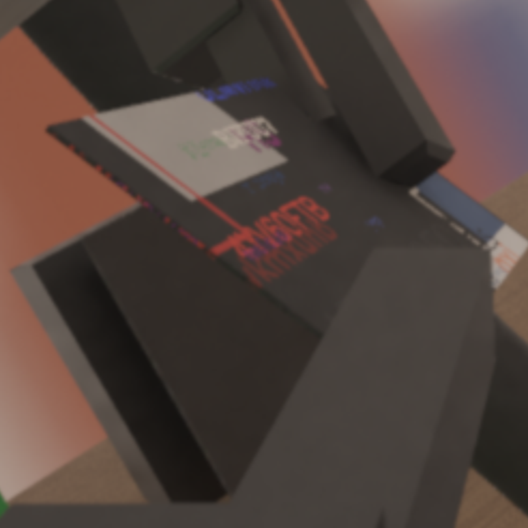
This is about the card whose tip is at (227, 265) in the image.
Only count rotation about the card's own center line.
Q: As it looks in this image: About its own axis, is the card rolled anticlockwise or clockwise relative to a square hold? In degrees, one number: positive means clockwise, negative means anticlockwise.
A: -17
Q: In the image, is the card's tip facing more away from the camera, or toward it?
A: Toward
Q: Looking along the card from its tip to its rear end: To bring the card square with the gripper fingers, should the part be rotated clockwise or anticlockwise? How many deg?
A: 17° clockwise
